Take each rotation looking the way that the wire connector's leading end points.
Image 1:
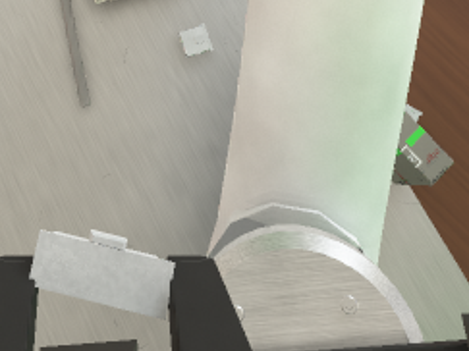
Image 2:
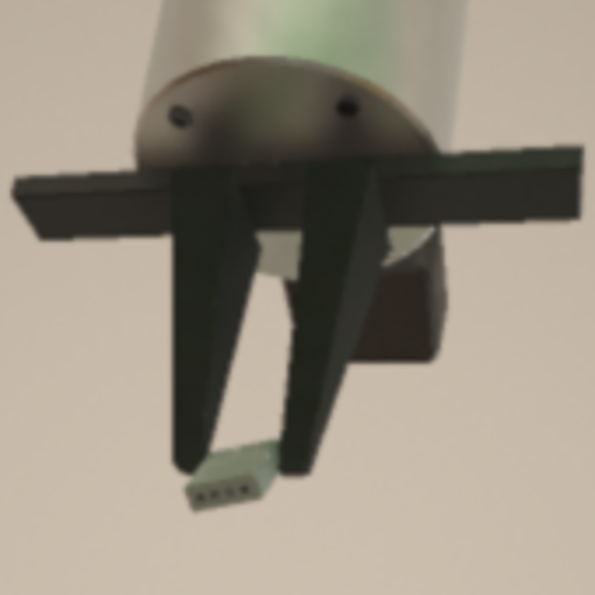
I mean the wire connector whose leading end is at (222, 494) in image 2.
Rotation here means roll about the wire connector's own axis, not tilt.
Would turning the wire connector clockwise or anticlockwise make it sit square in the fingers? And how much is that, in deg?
Anticlockwise, 12.5 degrees
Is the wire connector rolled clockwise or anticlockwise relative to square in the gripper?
Clockwise
